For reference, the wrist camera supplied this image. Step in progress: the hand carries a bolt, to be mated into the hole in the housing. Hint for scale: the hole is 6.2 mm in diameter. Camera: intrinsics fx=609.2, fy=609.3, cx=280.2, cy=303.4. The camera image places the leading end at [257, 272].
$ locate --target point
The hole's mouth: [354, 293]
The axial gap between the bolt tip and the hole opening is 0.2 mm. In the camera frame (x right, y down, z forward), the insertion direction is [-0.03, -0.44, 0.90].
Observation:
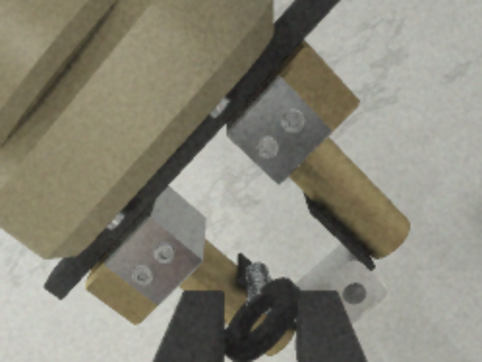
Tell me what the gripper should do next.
Shift the bolt 23.8 mm right and 10.5 mm away from the camera. Then push it straight in.
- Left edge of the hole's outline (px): [342, 295]
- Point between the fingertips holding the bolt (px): [260, 320]
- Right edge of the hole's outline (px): [366, 291]
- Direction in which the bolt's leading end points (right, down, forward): [-0.06, -0.45, 0.89]
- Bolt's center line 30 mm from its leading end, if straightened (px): [256, 328]
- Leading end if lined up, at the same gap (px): [354, 294]
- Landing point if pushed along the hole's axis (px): [257, 271]
